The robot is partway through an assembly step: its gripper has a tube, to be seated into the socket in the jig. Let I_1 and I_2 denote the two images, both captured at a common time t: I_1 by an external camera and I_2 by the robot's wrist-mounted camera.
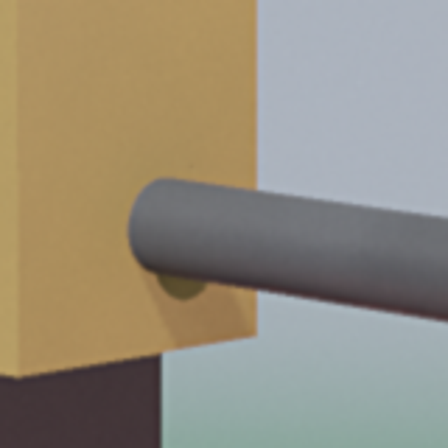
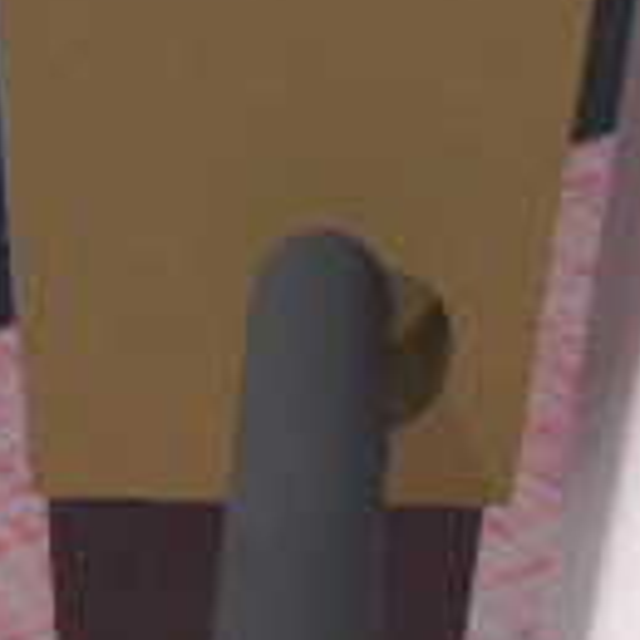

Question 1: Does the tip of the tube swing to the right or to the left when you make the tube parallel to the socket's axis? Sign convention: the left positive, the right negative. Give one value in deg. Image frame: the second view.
4

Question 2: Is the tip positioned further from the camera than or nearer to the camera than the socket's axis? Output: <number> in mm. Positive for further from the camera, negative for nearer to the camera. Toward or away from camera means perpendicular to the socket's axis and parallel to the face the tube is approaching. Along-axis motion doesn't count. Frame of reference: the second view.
-3.7

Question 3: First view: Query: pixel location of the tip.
x=162, y=225

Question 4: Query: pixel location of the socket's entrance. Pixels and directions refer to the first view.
x=186, y=248

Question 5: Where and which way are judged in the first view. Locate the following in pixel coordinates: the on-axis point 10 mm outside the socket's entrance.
x=255, y=256

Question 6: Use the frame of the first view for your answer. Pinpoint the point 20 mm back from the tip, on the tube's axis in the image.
x=294, y=246

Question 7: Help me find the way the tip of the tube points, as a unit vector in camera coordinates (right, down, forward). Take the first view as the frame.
[-0.63, -0.05, 0.77]

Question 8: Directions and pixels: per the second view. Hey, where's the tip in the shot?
x=320, y=311

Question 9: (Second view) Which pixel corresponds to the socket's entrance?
x=376, y=353

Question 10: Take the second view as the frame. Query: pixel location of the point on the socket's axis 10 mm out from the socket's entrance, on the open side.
x=382, y=424

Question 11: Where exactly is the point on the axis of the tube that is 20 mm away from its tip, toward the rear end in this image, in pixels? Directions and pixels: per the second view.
x=309, y=463

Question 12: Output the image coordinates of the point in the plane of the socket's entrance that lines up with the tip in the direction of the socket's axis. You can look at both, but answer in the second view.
x=320, y=308

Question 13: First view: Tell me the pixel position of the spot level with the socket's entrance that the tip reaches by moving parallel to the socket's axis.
x=159, y=225

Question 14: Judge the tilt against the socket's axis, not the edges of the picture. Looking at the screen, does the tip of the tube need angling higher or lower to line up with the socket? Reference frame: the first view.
Lower
